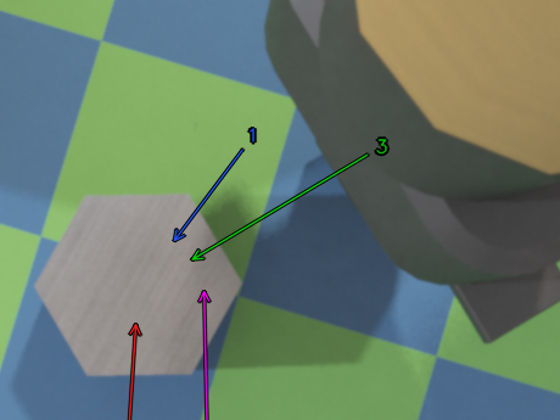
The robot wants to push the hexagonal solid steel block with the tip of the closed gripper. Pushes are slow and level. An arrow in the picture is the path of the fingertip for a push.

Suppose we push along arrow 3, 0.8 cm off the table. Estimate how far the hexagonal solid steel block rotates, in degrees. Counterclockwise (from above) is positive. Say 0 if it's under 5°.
0
